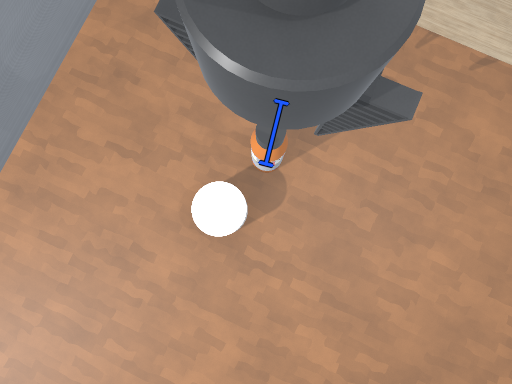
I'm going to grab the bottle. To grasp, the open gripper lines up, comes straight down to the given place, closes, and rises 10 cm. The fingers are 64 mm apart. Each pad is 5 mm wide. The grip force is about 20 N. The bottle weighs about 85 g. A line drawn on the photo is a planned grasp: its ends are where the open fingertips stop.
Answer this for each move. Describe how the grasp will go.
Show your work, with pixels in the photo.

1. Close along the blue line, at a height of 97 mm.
Open fingertips: (266, 163) and (281, 102)
Way in: clear.
The fingers overlap it by 20 mm from their tips.
Width at the pads: 28 mm
Once gripped, the pads press on it head-on.
Weight: about 85 g
Center of mass: (268, 148), 3 mm horizontally from the middle of where it's gripped
The pads can hold that.
Answer: It's held firmly, and lifts cleanly.
